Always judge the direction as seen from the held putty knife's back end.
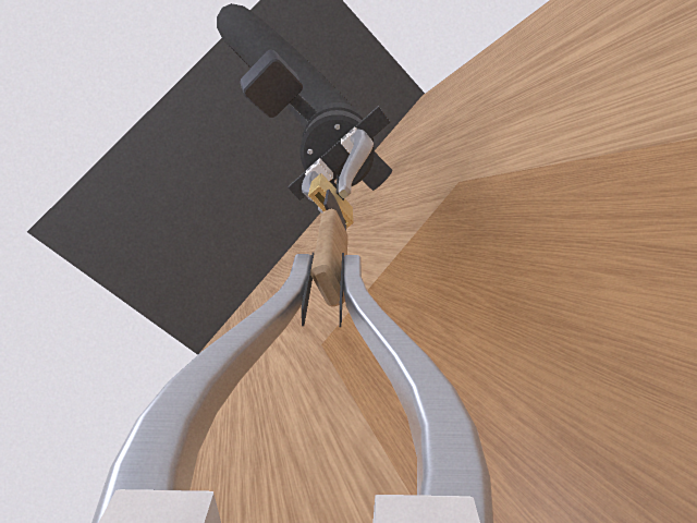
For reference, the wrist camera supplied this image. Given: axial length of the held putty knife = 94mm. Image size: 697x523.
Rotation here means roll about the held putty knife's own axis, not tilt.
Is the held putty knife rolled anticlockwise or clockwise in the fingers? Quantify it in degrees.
24.4 deg anticlockwise
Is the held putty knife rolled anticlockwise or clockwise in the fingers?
anticlockwise
